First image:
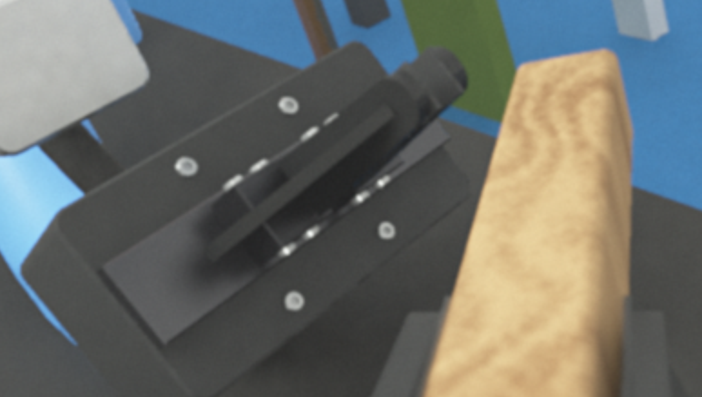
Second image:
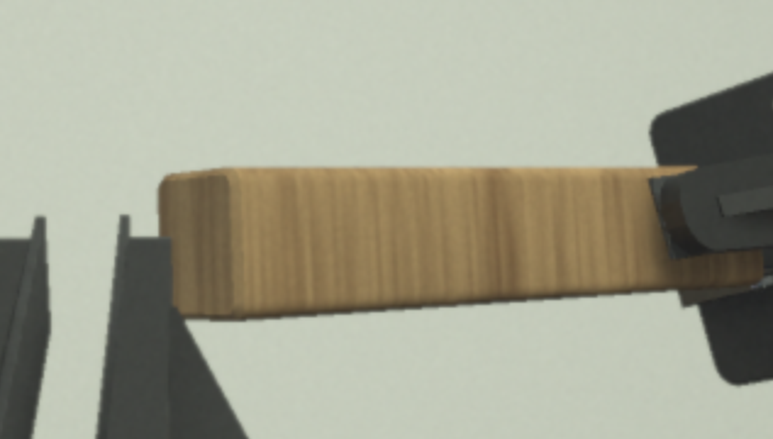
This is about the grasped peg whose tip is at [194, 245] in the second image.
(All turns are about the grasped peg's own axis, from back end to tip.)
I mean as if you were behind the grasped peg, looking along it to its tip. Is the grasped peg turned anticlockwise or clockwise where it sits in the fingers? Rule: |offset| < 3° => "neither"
anticlockwise
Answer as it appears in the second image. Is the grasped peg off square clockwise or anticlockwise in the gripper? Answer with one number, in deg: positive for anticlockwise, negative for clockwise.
-11
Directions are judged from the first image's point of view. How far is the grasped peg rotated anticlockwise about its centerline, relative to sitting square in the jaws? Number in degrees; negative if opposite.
11
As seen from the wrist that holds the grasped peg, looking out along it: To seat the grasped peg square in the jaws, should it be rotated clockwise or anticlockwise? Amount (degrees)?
11° clockwise
